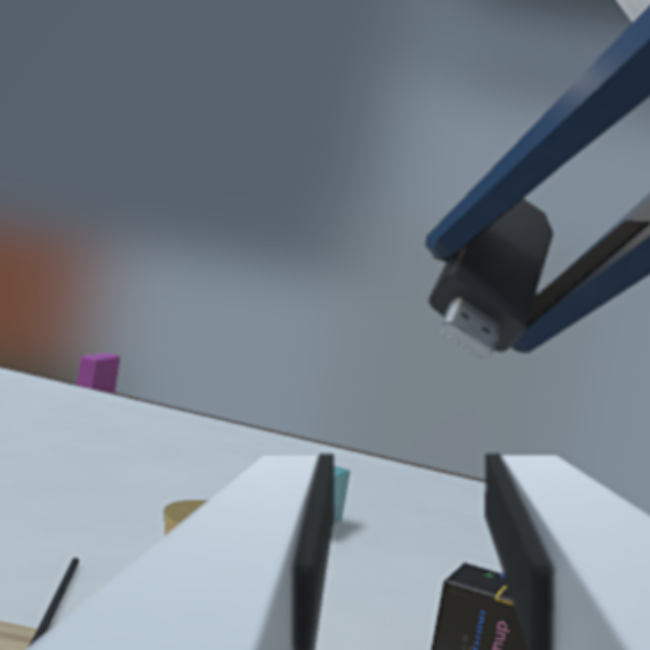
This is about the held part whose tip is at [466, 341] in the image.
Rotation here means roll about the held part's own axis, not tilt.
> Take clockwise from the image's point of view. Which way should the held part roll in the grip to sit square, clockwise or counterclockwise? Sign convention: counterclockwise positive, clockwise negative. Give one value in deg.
-17

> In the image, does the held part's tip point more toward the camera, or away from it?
Toward

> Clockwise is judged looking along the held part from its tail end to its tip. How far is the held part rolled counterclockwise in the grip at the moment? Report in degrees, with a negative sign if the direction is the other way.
-17

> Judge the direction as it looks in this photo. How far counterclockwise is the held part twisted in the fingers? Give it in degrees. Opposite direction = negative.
17
